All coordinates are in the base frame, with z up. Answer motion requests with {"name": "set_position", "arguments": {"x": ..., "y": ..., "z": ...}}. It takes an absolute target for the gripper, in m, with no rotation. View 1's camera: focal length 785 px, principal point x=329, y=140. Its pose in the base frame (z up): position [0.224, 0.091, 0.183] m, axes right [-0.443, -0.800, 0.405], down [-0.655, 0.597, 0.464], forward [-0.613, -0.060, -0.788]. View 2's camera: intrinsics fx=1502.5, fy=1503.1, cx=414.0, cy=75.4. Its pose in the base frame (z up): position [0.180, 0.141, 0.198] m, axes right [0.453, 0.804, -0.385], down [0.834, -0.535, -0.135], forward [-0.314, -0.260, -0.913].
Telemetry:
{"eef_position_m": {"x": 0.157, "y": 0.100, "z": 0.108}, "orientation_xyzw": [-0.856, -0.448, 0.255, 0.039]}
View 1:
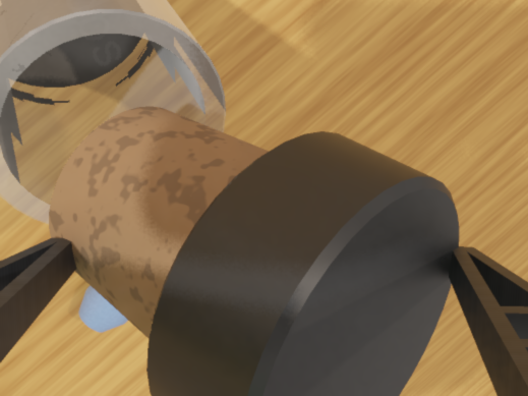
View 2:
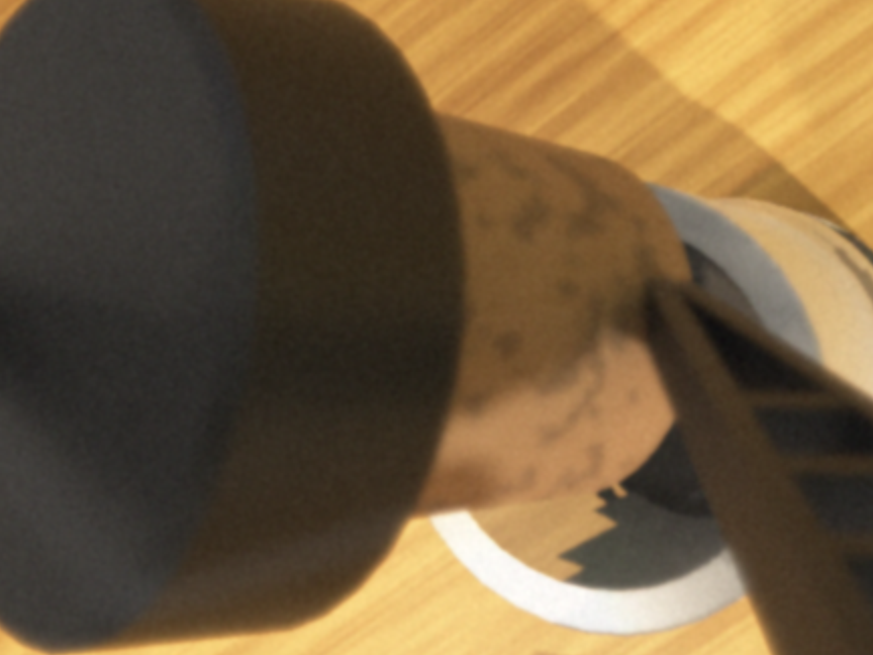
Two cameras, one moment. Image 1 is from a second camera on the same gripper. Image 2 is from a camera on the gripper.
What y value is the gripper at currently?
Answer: 0.100
